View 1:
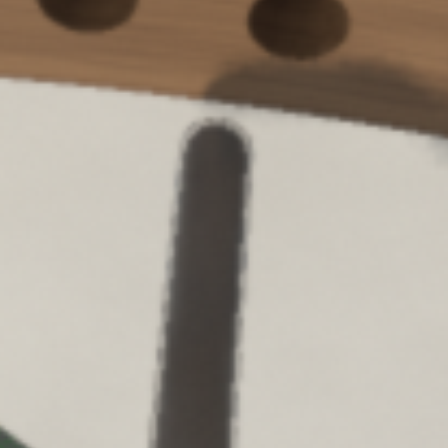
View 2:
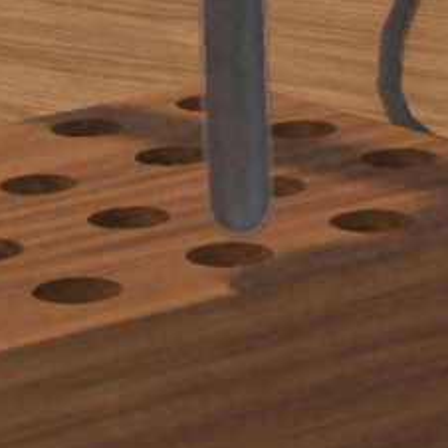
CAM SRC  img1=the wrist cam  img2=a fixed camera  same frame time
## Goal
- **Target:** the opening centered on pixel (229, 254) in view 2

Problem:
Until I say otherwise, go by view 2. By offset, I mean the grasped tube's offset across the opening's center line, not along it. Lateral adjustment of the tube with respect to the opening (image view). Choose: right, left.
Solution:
Left

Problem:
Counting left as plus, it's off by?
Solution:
-1.4 mm

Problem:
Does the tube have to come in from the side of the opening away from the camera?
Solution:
No
